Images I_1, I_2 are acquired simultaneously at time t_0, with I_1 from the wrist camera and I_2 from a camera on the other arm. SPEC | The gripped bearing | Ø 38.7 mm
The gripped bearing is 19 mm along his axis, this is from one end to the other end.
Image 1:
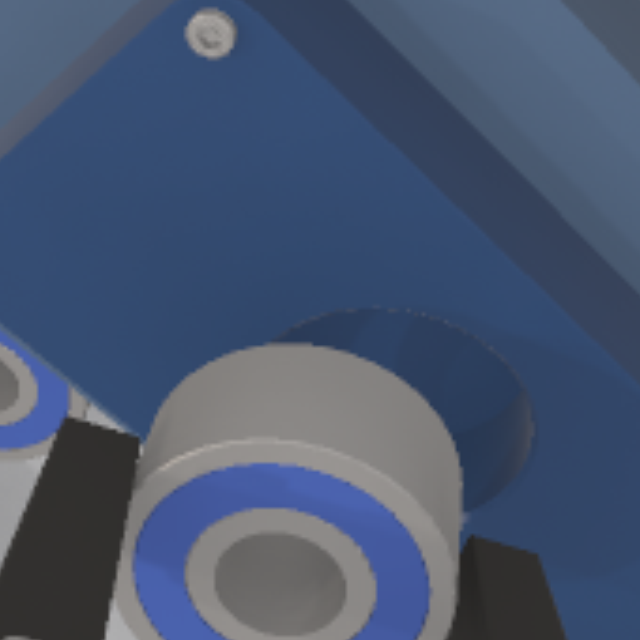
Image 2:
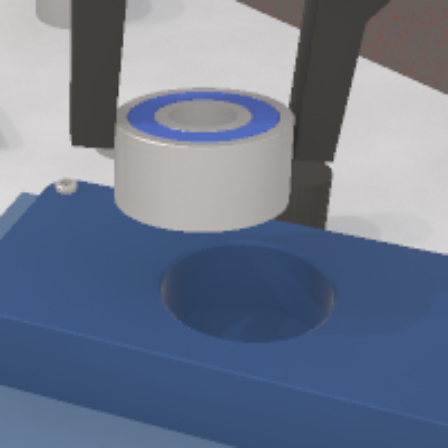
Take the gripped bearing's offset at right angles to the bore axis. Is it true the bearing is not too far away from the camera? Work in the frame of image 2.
No

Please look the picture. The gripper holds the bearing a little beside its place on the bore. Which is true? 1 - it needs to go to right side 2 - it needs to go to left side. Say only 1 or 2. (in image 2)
1

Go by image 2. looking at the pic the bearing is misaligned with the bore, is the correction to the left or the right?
to the right

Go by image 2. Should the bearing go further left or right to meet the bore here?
right

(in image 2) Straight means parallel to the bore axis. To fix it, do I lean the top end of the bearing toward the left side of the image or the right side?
Right side

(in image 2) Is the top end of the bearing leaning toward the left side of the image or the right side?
Left side

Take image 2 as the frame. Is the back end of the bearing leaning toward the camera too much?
No
